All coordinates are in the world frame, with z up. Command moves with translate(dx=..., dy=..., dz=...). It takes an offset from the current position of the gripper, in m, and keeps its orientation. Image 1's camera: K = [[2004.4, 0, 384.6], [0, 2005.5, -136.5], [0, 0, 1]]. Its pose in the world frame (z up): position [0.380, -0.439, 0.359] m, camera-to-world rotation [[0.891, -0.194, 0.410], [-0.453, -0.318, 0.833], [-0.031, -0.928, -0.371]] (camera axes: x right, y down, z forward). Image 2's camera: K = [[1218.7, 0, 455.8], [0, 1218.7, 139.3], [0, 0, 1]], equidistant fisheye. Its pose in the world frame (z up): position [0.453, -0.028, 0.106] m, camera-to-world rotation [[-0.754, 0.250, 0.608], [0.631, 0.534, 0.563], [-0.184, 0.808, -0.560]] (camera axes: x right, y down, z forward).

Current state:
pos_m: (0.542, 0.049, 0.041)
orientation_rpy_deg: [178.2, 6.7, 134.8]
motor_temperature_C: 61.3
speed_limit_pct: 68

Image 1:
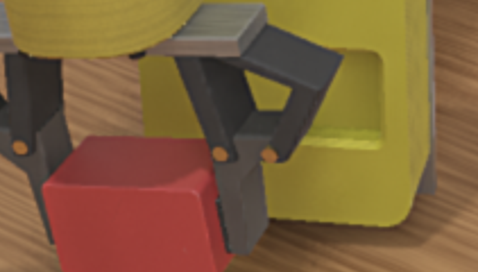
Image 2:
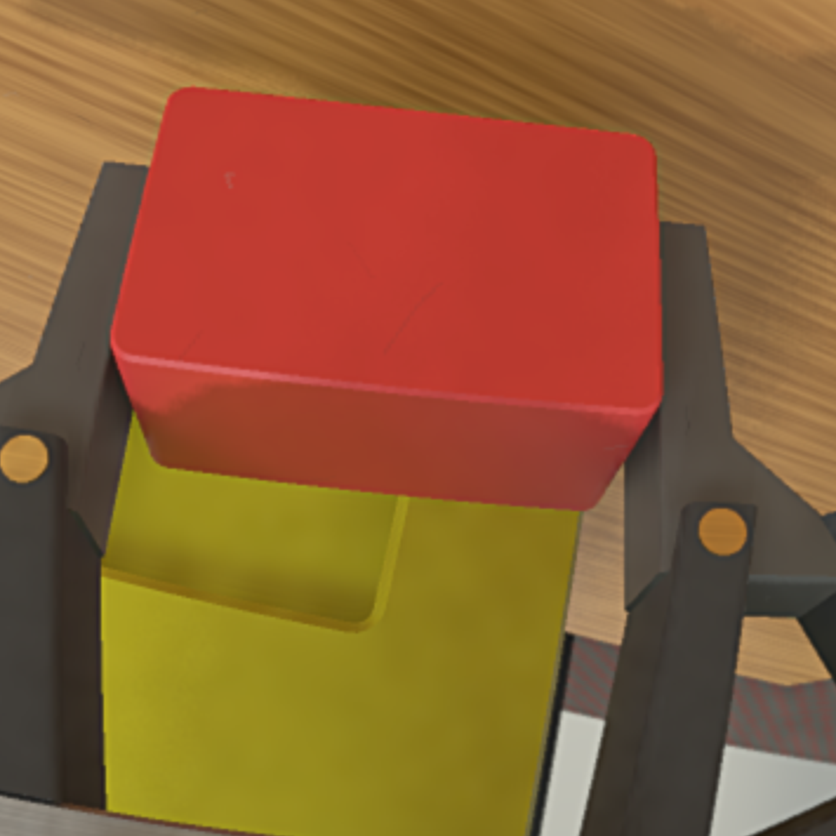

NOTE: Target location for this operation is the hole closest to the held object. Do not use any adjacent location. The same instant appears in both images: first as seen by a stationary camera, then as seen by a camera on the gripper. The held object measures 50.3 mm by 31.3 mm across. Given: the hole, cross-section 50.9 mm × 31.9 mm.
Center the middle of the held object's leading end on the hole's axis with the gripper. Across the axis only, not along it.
translate(dx=0.022, dy=-0.018, dz=0.004)
